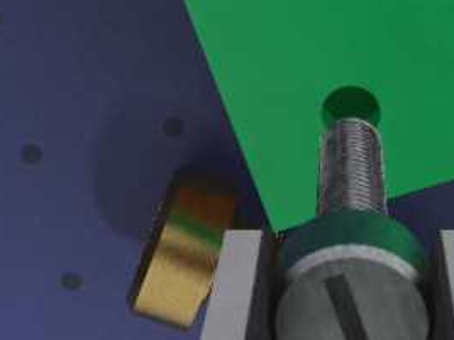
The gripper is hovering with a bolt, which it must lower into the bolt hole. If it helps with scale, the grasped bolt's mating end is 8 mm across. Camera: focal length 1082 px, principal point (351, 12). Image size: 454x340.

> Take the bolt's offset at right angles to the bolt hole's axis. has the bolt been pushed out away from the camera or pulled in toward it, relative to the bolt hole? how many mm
pulled in toward the camera, 2 mm

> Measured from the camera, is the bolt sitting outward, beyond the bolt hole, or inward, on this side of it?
Inward

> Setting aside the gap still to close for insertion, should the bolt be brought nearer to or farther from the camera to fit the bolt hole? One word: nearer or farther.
farther
